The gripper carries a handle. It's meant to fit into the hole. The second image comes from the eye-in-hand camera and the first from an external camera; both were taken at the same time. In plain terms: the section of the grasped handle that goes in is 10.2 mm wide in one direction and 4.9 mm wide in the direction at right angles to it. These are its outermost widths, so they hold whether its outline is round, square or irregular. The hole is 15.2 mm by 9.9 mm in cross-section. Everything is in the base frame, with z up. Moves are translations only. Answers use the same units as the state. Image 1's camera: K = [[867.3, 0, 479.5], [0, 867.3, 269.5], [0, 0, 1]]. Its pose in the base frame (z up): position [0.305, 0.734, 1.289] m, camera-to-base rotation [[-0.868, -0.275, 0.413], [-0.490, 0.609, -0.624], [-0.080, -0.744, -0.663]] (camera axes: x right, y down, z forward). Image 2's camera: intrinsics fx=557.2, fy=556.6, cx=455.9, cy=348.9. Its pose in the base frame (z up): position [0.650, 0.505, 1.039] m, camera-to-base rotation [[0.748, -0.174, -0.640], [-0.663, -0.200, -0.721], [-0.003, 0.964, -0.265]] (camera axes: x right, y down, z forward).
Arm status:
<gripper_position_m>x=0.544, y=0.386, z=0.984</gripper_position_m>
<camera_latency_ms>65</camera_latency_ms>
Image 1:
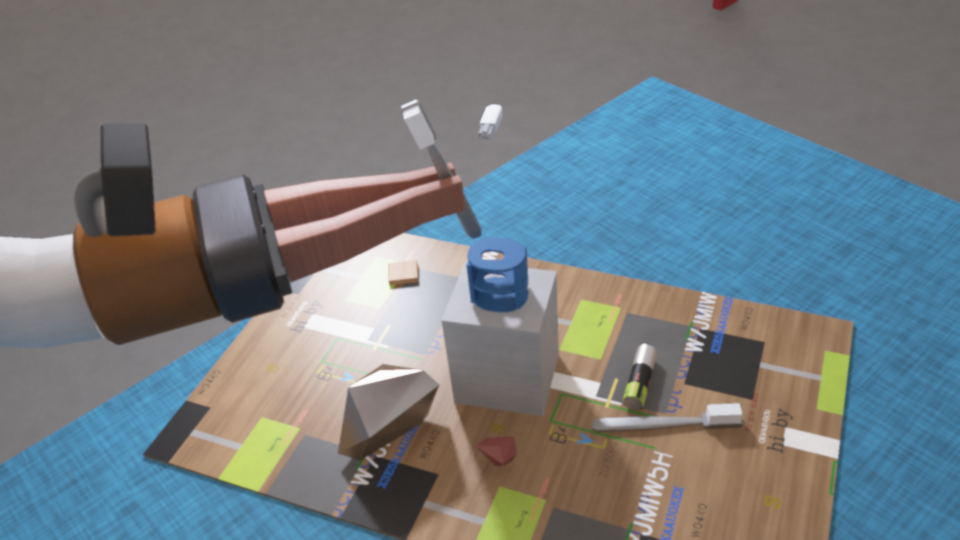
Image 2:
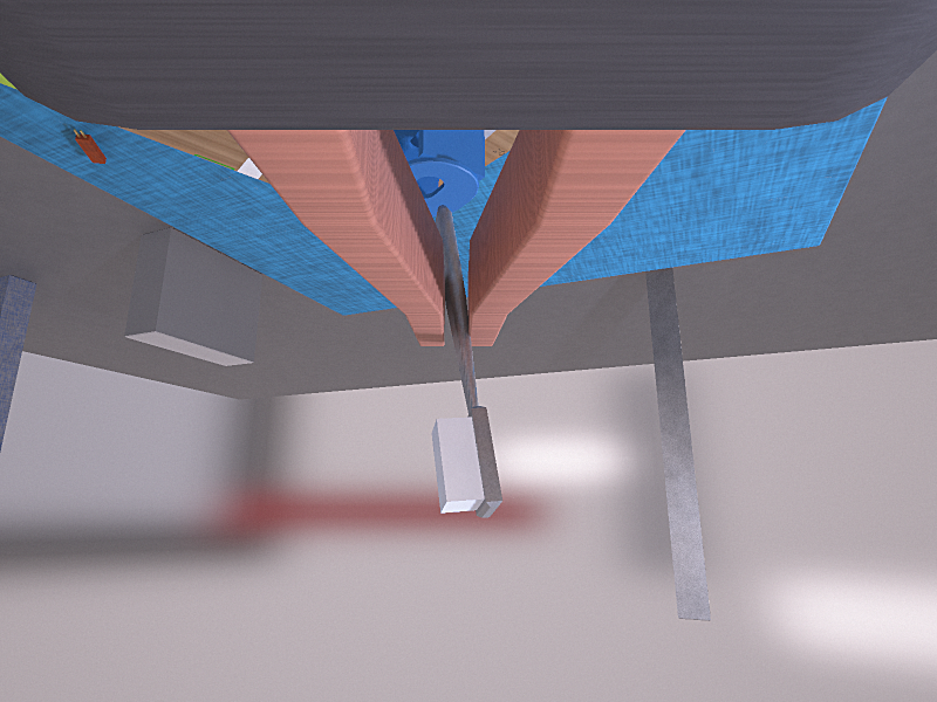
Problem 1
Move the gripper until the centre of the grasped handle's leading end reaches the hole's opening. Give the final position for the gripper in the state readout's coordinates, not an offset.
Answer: x=0.535, y=0.384, z=0.971
